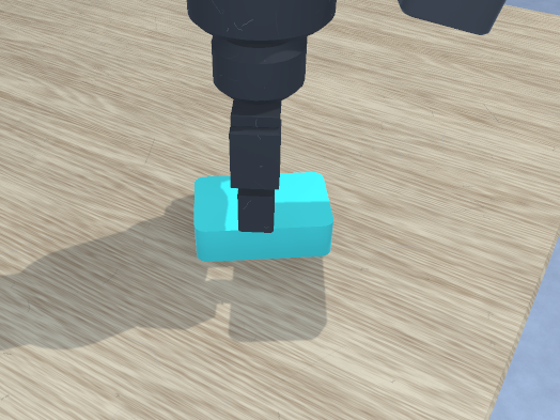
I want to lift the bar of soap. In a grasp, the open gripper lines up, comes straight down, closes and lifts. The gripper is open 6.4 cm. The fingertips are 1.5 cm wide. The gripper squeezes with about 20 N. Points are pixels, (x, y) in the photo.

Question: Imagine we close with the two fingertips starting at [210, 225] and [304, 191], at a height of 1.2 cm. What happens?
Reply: A finger hits the bar of soap on the way in.
